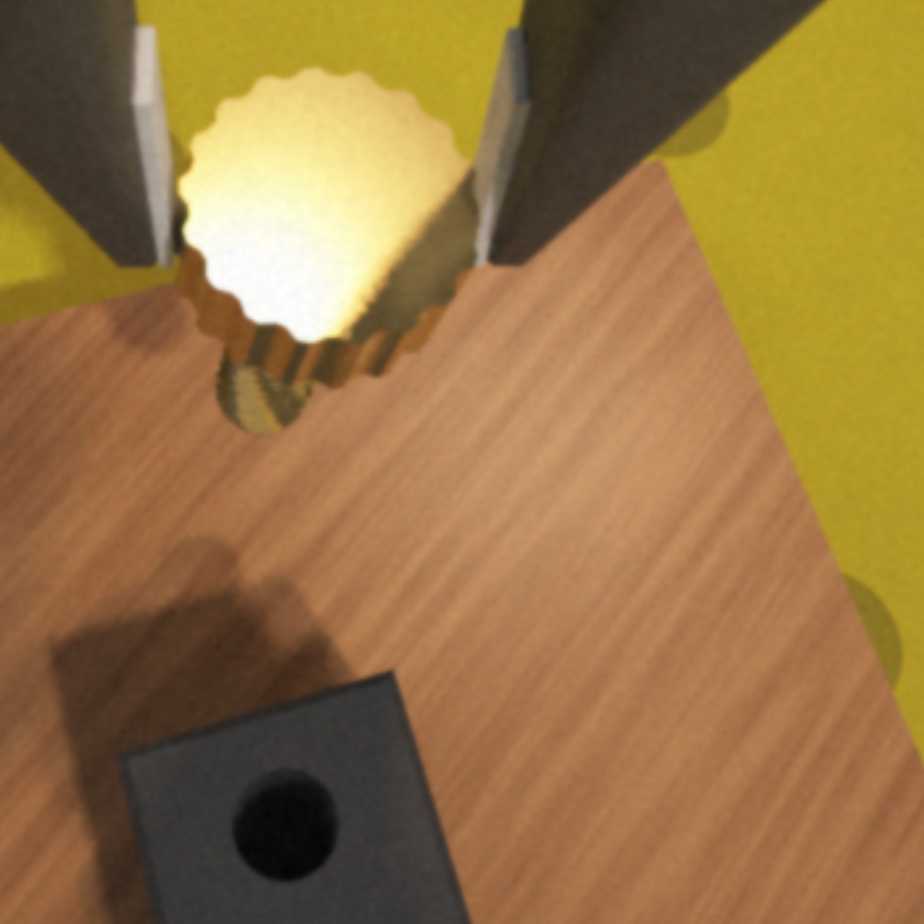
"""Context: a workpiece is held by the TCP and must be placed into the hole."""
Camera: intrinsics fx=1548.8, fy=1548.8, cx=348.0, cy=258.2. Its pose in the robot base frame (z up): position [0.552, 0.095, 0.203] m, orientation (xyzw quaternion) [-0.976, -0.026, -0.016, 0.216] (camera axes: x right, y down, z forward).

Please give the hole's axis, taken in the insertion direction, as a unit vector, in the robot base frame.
[0.00, 0.00, -1.00]
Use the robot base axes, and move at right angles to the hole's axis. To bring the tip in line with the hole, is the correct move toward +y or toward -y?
-y
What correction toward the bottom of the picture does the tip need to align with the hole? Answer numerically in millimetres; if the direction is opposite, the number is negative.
42
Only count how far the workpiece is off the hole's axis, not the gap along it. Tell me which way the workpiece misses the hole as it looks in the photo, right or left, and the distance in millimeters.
Left, 3 millimeters
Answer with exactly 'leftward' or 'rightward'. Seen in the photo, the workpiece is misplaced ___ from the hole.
leftward
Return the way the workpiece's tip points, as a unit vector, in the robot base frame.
[-0.14, -0.01, -0.99]
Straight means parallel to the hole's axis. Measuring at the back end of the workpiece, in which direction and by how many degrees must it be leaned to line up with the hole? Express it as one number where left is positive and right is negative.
+8°
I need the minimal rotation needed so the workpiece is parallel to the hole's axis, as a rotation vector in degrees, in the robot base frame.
[0, -8, 0]
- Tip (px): (261, 390)
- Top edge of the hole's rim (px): (286, 768)
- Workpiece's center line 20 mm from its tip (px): (289, 316)
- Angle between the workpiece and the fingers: 8°
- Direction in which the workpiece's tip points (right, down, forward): [-0.18, 0.41, 0.89]
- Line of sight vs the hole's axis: 5°
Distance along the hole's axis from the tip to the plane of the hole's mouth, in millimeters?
Can't tell exactly from nearly end-on: roughly 0 to 11 mm. A look from the side would settle it.
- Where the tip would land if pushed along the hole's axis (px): (261, 411)
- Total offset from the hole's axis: 42 mm
